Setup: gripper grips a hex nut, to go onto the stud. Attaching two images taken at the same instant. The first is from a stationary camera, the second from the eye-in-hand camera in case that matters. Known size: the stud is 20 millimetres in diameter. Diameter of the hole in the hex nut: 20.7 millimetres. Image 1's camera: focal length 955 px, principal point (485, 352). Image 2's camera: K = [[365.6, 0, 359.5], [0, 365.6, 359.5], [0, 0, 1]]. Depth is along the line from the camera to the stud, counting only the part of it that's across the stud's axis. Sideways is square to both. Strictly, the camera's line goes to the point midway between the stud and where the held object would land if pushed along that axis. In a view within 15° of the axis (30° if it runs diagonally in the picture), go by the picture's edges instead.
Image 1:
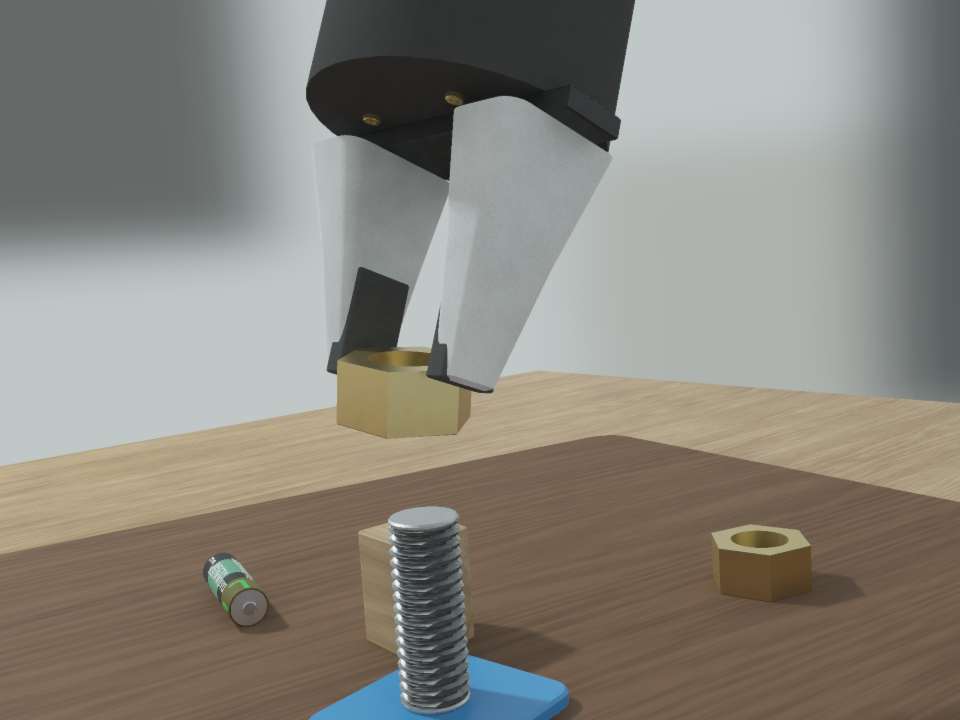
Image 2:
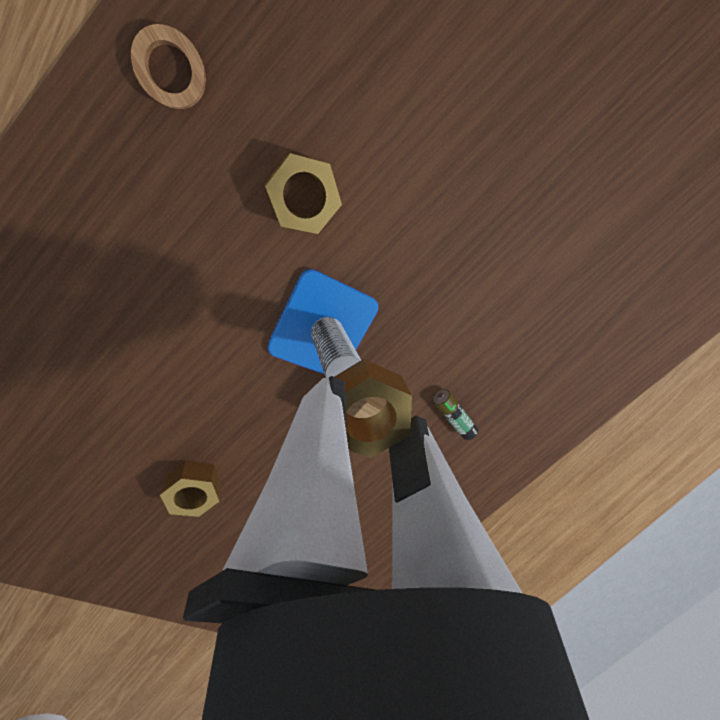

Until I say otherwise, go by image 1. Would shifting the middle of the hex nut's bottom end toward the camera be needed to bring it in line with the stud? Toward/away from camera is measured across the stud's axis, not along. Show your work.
Image 1: leading end at (405, 420), stud at (422, 515)
Image 2: leading end at (364, 397), stud at (345, 373)
Let g be the gap along the axis, d the offset away from image 1's camera, and s the offset to the right in image 1
s ≈ -2.9 mm
In image 1 it looks 25.3 mm out along the axis: 0.96 g + 0.27 d = 25.3
In image 2 it looks 12.8 mm out along the axis: 0.54 g + 0.84 d - 0.06 s = 12.8
Solving: g = 27.0 mm, d = -2.3 mm
Answer: No

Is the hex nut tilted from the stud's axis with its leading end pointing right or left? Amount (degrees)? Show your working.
Leading end at (405, 420)
10 mm back along its center line: (406, 384)
If it were straight, that would be at (402, 383)
The difference has a component of 3.7 px right
At about 3.78 px/mm, that's 3.7 / 3.78 = 1.0 mm
Its tail end leans asin(1.0 / 10) = 6° that way, so its leading end points left
Answer: Left, 6°

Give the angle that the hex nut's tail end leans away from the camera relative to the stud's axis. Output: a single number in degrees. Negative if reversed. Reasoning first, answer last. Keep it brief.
Leading end at (405, 420)
10 mm back along its center line: (406, 384)
If it were straight, that would be at (402, 383)
The difference has a component of 0.5 px toward the camera
At about 0.5 px/mm, that's 0.5 / 0.5 = 1.0 mm
Its tail end leans asin(1.0 / 10) = 6° that way, so its leading end points away from the camera
Answer: -6
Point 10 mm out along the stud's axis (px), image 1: (420, 479)
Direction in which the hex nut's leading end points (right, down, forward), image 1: [-0.04, 0.98, 0.19]
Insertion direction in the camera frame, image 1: [0.06, 0.99, 0.11]
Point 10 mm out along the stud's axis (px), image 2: (349, 383)
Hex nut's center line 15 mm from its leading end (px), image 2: (369, 417)
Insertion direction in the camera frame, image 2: [-0.25, -0.46, 0.85]
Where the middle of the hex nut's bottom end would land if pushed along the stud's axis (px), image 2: (349, 367)
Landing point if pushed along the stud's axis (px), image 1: (412, 518)
